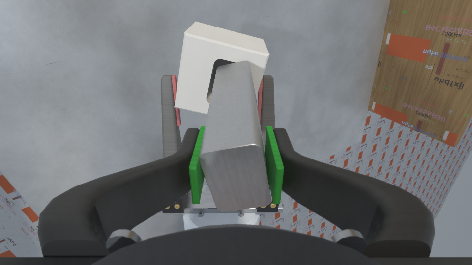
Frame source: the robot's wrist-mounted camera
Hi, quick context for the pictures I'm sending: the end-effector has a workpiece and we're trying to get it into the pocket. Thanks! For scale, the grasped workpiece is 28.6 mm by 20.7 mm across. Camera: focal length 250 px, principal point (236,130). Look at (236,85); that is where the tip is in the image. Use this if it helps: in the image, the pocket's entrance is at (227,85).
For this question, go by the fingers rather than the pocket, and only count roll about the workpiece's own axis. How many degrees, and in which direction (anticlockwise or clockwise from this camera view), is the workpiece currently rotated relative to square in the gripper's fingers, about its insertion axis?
12°, anticlockwise

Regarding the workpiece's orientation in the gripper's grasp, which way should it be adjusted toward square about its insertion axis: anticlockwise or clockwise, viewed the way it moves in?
Clockwise

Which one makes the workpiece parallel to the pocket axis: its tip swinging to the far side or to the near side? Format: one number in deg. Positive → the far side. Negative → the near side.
+1

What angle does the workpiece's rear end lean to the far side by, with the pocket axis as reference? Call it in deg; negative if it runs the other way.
+1

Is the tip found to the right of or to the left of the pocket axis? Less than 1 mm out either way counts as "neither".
right

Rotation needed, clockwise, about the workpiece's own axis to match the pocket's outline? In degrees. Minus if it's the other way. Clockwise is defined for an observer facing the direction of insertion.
+26

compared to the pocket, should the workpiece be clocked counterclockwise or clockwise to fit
clockwise

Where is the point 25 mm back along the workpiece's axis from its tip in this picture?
(237,103)

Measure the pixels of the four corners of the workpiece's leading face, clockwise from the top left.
(215,66), (249,59), (257,102), (226,108)

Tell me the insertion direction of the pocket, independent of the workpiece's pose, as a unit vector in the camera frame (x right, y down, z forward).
[0.00, -0.52, 0.86]

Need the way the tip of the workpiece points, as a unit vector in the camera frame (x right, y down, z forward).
[0.00, -0.54, 0.84]

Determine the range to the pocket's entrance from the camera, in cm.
16.0 cm

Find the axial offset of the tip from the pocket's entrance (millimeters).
1.5 mm

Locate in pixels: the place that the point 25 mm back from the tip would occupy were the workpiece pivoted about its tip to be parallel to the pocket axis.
(236,102)

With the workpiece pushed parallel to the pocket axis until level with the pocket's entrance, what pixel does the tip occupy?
(236,84)
